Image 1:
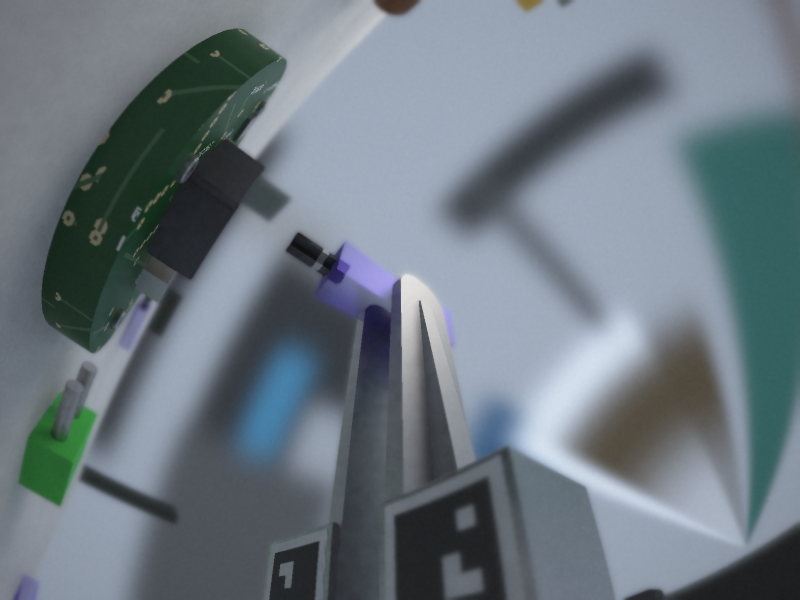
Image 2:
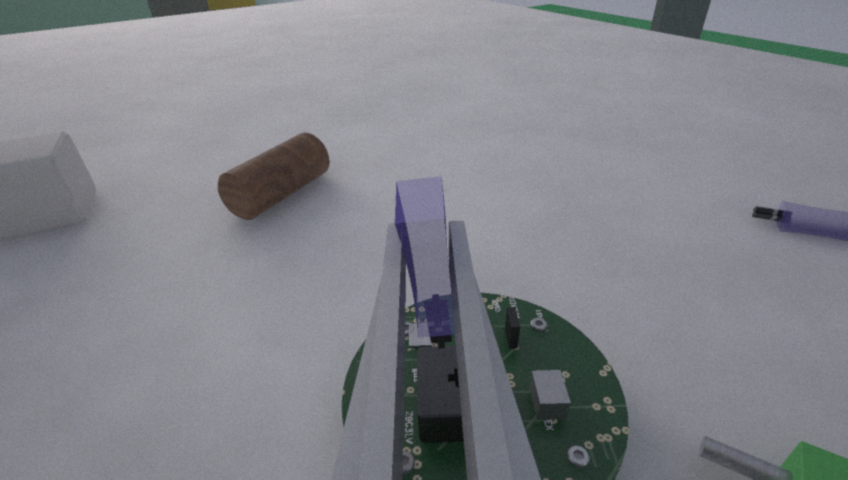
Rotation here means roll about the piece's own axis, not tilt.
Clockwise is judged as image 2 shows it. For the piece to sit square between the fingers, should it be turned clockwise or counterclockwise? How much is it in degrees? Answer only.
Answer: 0°
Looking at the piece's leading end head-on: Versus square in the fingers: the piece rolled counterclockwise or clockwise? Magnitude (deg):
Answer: 0°
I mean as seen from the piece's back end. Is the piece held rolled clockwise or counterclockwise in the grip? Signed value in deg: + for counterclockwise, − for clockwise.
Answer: 0
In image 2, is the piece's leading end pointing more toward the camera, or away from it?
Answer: Away
